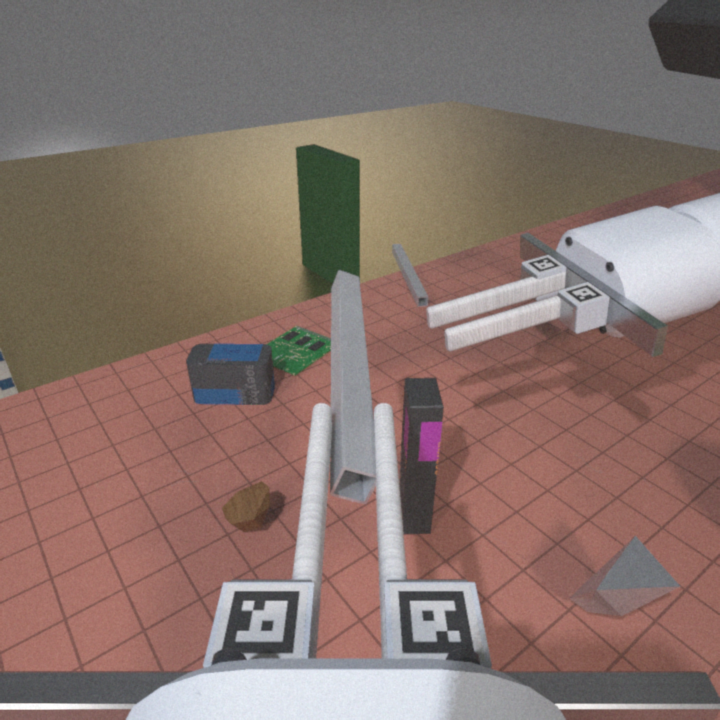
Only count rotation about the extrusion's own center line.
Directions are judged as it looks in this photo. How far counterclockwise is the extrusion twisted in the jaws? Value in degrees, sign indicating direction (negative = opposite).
-21
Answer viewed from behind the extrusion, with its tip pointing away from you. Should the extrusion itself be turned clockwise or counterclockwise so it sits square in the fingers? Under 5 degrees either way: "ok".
counterclockwise
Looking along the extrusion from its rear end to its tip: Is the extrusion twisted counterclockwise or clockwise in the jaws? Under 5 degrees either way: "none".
clockwise
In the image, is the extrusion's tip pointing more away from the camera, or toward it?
away
